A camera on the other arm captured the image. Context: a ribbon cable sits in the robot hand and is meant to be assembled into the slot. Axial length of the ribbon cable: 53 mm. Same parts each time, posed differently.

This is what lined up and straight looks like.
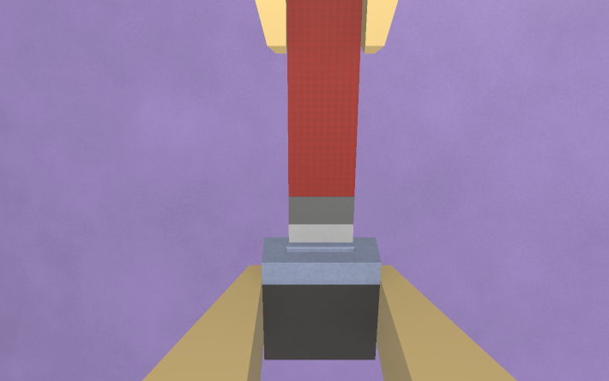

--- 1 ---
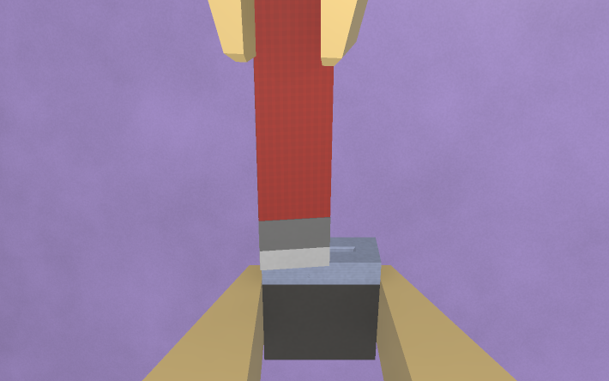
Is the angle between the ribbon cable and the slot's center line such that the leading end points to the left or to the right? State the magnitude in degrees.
0°
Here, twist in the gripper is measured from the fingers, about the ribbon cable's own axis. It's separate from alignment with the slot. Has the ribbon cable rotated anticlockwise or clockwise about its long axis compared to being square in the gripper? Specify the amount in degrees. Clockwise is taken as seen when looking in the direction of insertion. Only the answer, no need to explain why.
21° anticlockwise
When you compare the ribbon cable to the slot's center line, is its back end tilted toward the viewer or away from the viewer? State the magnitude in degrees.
0°

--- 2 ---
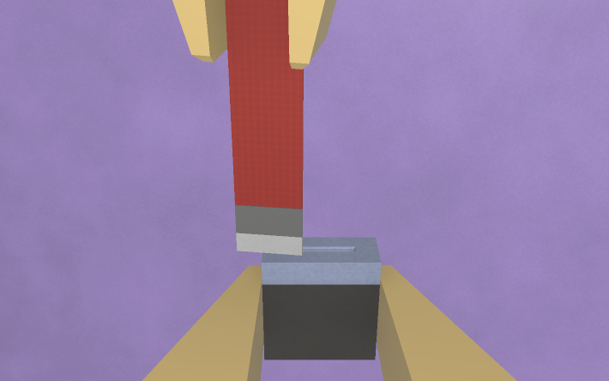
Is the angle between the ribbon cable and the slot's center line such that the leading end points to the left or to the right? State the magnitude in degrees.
0°
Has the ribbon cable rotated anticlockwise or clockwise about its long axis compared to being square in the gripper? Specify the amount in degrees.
5° anticlockwise
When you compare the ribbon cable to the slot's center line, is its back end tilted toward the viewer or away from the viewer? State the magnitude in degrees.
2° toward

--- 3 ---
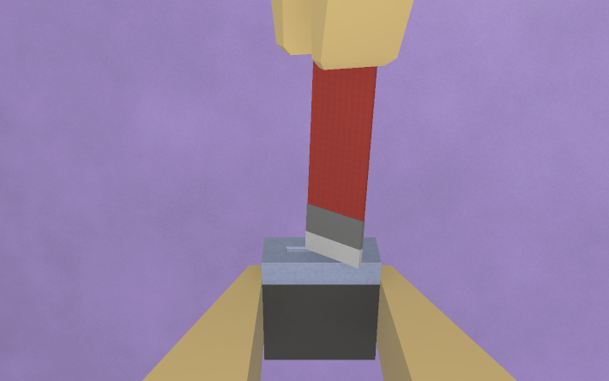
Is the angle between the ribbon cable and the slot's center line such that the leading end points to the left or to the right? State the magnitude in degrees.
2° left
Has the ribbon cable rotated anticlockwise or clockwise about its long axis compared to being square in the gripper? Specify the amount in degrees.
27° anticlockwise
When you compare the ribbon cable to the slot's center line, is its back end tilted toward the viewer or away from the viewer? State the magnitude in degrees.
0°

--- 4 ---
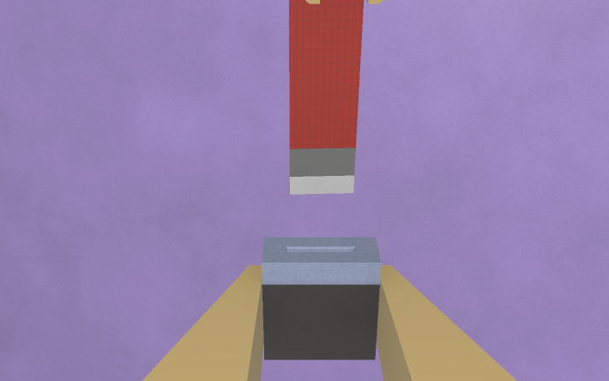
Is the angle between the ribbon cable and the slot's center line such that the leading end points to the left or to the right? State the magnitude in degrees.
0°
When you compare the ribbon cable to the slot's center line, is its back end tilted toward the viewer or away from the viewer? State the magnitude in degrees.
6° toward

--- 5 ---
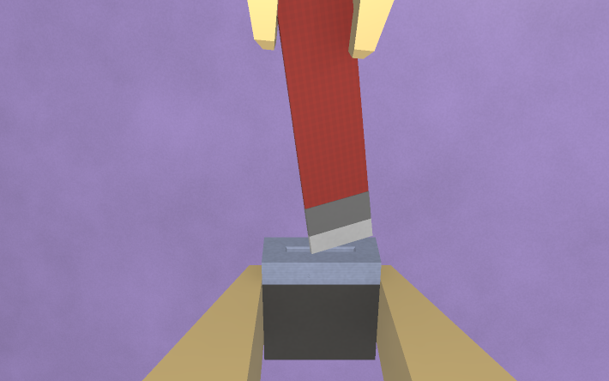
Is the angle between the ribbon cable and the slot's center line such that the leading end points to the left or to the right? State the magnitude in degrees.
7° right
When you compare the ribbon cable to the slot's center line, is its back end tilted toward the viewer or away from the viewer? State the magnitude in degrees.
6° toward

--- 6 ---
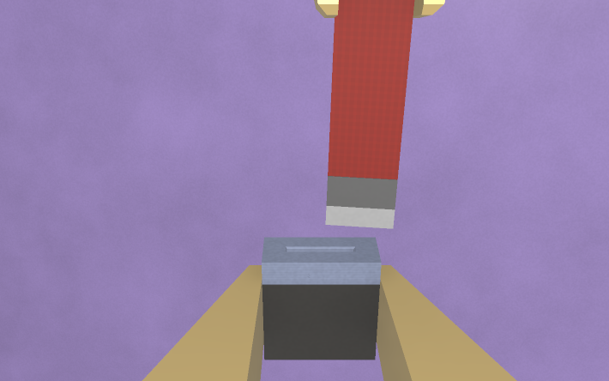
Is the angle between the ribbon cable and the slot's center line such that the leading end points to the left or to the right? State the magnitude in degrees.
1° left
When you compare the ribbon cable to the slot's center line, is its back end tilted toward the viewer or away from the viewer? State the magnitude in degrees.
0°

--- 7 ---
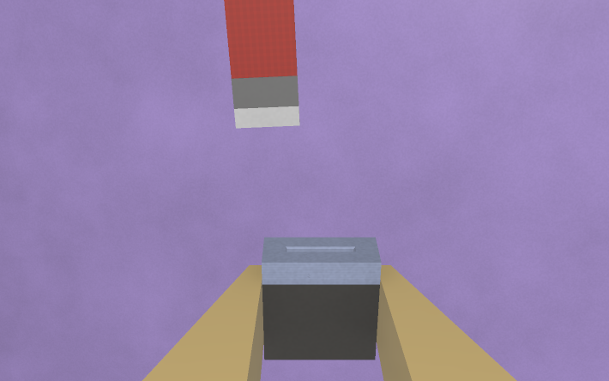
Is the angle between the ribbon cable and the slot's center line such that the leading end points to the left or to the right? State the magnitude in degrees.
3° right
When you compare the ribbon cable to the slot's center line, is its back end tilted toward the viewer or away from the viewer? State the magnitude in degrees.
0°
